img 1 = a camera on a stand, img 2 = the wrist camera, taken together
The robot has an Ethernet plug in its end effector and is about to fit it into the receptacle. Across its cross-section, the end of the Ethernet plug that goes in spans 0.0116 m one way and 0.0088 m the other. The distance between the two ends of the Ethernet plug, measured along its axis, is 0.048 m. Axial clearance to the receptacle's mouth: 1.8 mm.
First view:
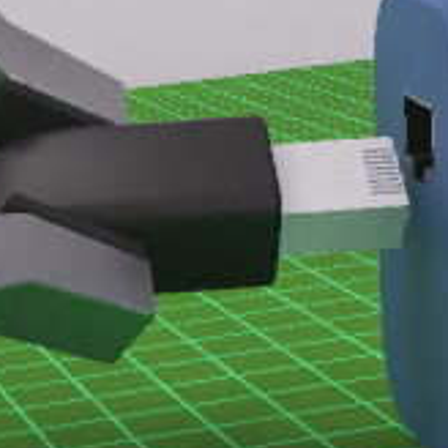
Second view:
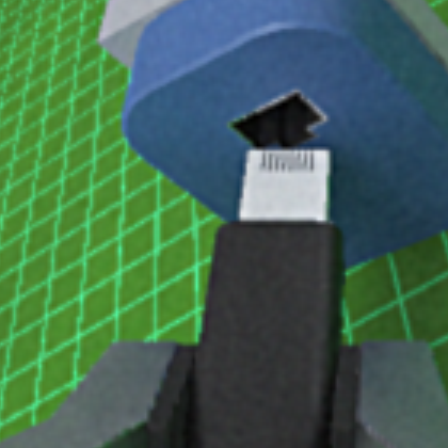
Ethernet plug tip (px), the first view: [398, 191]
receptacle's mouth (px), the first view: [418, 133]
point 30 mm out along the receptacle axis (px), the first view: [157, 159]
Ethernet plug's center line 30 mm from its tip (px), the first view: [140, 209]
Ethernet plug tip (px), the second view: [290, 163]
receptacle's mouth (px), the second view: [277, 121]
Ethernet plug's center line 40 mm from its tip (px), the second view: [264, 430]
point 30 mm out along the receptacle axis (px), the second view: [267, 307]
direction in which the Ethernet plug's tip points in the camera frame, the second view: [0.00, -0.69, 0.72]
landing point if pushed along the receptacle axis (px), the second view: [290, 154]
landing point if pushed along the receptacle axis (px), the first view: [414, 189]
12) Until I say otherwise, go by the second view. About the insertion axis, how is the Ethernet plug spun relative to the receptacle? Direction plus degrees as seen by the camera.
CW 32°
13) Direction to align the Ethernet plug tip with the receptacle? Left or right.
left
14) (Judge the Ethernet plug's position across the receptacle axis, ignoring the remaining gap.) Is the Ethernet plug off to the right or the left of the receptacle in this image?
The right
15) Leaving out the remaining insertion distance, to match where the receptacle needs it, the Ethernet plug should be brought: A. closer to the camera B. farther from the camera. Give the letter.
A
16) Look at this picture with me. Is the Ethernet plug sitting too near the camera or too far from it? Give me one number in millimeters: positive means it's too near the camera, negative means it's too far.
-7 mm
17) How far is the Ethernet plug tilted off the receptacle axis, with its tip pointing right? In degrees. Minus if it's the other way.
3
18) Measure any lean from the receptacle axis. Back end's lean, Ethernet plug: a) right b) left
b
